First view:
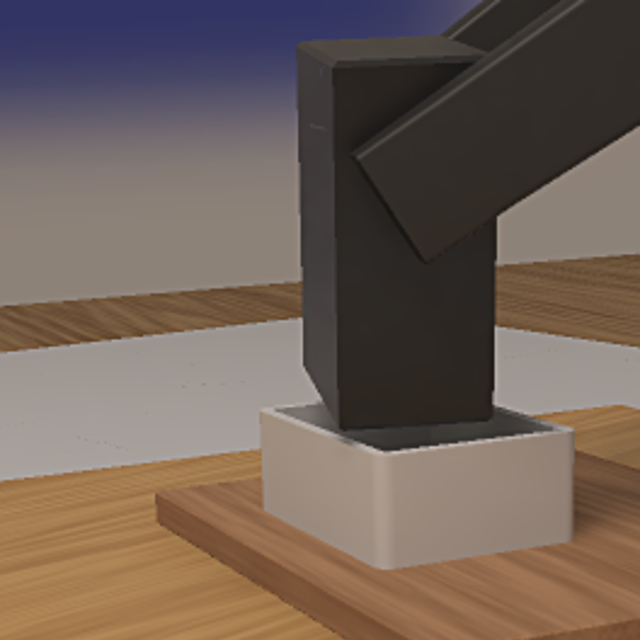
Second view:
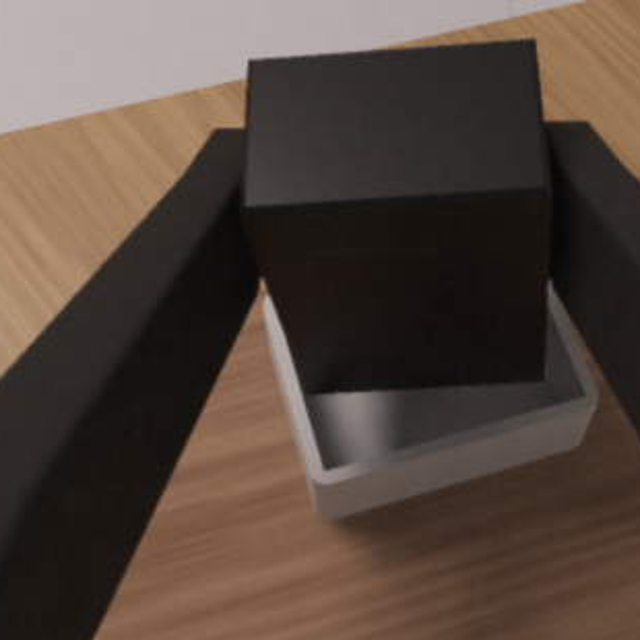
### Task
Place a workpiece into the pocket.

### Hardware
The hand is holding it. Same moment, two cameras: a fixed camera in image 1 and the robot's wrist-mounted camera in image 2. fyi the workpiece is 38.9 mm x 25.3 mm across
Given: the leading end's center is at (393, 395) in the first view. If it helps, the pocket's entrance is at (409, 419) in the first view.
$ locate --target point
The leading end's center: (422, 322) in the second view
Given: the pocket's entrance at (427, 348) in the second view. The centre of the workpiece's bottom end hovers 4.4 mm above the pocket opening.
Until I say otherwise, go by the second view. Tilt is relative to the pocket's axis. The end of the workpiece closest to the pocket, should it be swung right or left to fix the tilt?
It should be swung left.

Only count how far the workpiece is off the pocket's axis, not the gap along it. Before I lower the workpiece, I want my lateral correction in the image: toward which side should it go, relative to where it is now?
The right.

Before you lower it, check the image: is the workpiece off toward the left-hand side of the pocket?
Yes

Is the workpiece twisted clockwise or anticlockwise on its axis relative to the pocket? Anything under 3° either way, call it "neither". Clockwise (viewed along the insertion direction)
Clockwise

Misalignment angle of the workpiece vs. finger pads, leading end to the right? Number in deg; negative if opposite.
5

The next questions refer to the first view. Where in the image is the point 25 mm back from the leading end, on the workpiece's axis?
(392, 249)

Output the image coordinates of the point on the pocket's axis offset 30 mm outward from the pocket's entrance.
(405, 242)

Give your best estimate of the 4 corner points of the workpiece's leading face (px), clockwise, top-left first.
(309, 372), (437, 364), (486, 421), (342, 431)

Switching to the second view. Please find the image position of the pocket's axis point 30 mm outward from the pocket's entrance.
(435, 261)

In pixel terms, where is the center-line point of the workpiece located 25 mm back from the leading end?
(411, 247)

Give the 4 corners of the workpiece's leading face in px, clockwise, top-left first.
(315, 269), (527, 255), (538, 379), (313, 392)

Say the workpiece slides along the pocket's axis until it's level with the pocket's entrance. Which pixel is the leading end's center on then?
(421, 334)

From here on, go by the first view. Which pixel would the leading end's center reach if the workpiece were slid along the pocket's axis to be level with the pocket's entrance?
(393, 421)

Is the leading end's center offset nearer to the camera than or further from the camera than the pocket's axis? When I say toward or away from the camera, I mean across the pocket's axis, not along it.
Nearer
